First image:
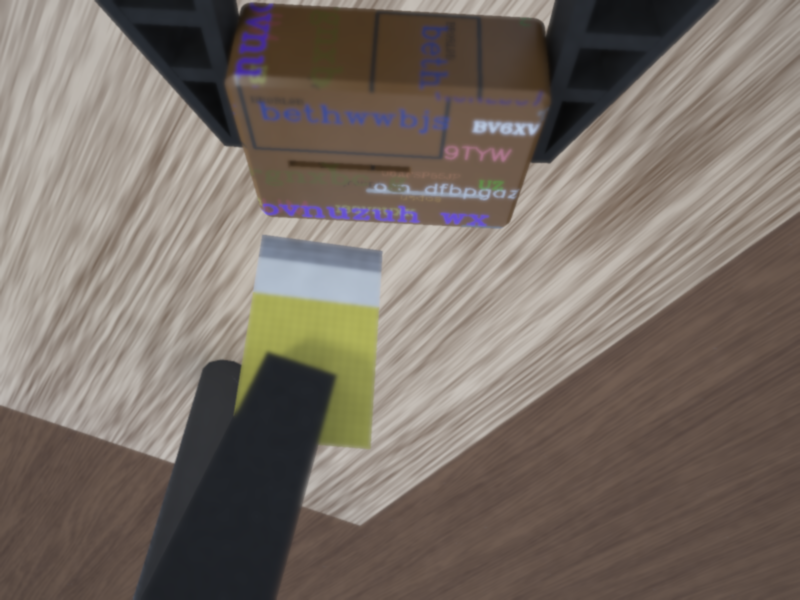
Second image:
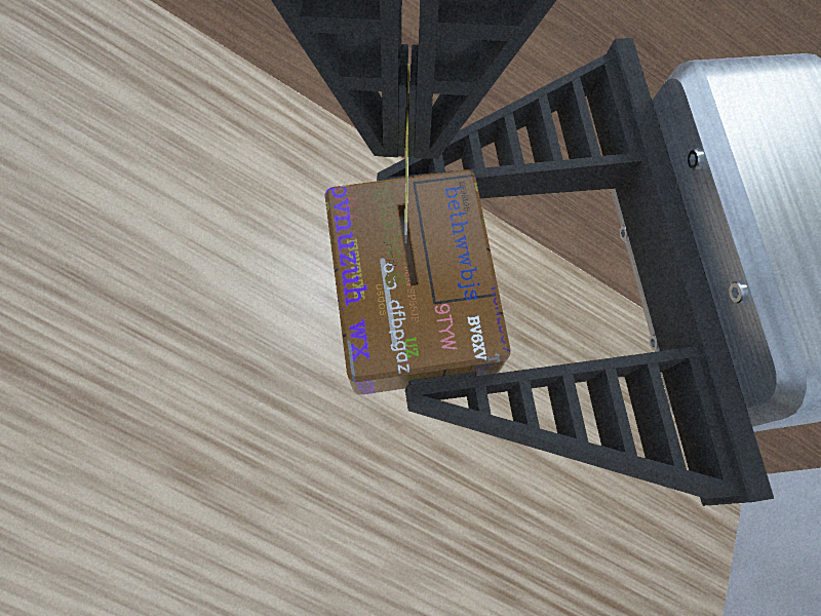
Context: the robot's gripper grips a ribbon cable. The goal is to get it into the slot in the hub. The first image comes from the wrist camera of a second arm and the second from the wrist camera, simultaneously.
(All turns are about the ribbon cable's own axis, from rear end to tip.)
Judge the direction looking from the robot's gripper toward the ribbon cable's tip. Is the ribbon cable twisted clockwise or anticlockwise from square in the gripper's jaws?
Anticlockwise

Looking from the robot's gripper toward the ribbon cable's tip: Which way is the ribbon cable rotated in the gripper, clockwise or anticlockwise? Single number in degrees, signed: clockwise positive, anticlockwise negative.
-2
